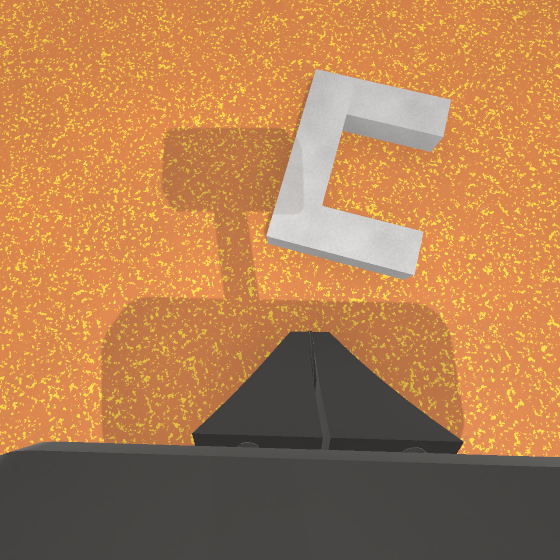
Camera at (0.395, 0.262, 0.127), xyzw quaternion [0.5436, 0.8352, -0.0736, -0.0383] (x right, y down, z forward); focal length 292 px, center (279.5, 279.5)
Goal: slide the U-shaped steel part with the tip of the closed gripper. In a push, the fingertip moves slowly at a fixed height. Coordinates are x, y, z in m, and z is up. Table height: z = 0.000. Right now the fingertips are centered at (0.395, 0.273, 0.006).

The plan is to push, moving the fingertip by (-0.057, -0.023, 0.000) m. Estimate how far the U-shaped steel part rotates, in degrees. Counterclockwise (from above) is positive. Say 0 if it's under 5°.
-7
